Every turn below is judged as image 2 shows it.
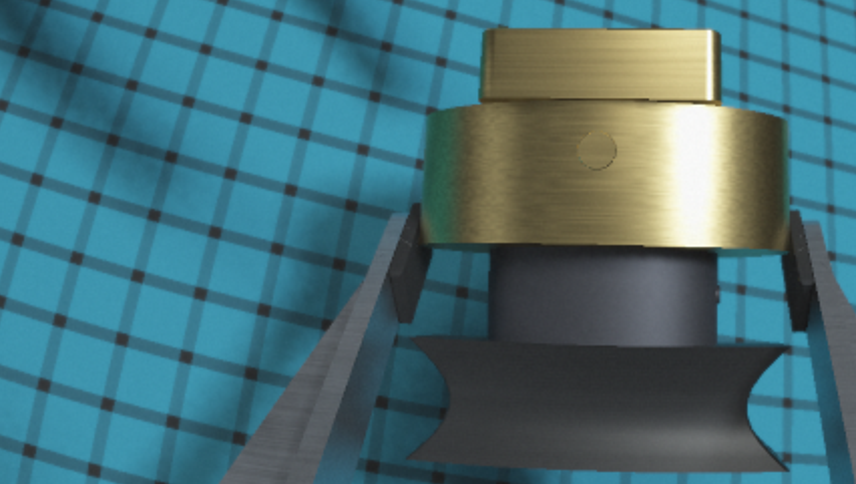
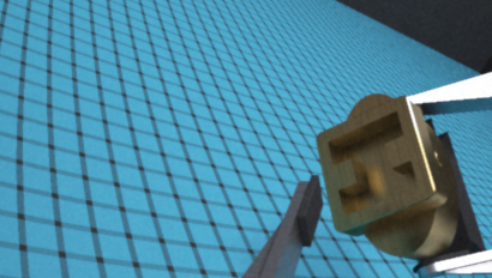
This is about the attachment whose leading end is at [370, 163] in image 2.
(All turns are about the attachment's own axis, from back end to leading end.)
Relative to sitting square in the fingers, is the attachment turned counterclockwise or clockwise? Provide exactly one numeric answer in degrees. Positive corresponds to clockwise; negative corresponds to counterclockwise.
1.2
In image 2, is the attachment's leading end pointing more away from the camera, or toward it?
Toward
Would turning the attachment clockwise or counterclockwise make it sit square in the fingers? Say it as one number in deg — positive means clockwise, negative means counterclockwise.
-1.2
